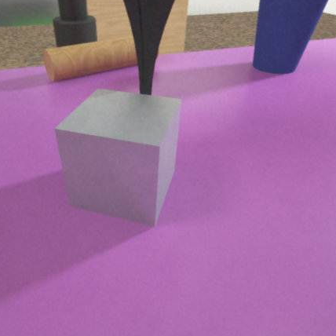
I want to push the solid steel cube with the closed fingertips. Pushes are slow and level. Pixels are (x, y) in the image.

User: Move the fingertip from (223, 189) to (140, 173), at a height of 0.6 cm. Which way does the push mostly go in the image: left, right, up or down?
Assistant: left

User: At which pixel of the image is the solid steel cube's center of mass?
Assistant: (124, 153)

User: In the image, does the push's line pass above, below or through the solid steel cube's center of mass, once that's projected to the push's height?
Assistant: Above it

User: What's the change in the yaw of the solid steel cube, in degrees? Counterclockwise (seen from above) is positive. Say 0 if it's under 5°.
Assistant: 30
